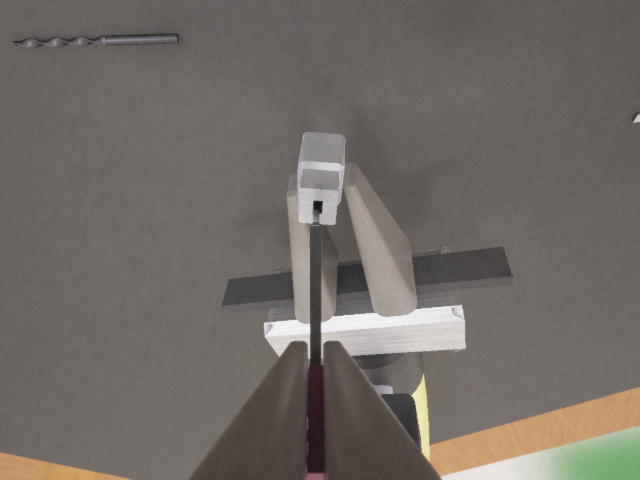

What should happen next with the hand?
Tilt the grasped part's back end 3.9 deg left, pivoting on its tip. Shift the grasped part 3.0 mm to the near side. Then push it straight in.
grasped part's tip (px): (315, 214)
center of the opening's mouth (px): (317, 207)
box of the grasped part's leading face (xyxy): [312, 209, 319, 220]
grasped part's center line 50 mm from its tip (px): (315, 363)
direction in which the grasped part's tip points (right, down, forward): [-0.01, -0.72, 0.69]
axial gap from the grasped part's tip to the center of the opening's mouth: 0.2 mm
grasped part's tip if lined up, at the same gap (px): (317, 207)
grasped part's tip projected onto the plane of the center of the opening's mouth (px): (315, 214)
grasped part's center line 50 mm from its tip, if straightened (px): (300, 362)
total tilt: 3.9 deg
